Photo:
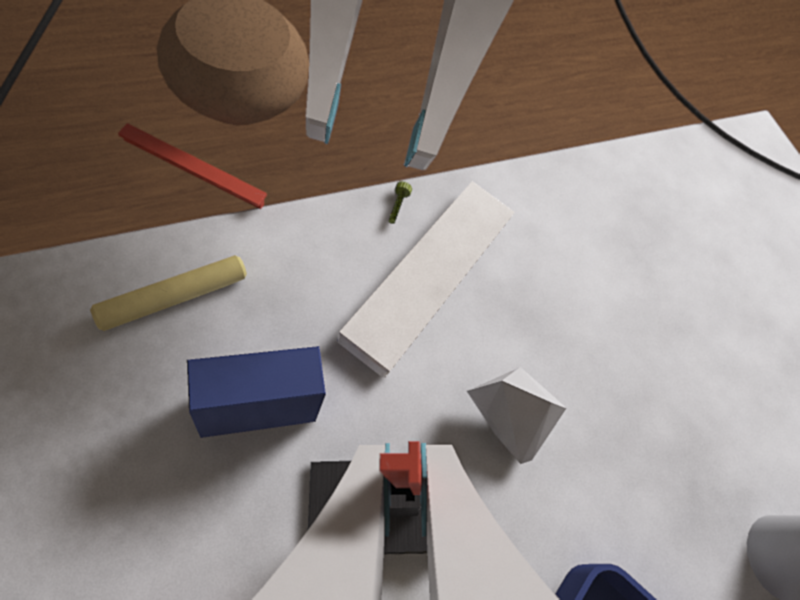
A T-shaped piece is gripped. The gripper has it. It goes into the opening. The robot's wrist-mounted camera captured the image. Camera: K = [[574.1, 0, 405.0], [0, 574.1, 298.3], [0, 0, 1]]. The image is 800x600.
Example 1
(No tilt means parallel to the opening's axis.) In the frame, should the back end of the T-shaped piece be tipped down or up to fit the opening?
up

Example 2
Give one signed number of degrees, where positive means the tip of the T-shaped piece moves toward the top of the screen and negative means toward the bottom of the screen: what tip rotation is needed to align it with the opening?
-5

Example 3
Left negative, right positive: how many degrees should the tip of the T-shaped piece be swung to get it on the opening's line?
-2°

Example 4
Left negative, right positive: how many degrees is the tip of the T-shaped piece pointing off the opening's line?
2°

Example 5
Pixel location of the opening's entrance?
[402, 488]

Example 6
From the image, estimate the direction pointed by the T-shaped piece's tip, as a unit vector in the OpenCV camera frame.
[0.03, 0.35, 0.94]

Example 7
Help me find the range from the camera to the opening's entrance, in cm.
21.6 cm

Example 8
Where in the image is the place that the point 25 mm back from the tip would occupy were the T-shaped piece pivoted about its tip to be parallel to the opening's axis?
[409, 470]

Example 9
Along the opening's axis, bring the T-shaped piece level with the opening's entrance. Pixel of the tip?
[408, 490]

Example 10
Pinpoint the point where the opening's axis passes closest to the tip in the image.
[401, 480]
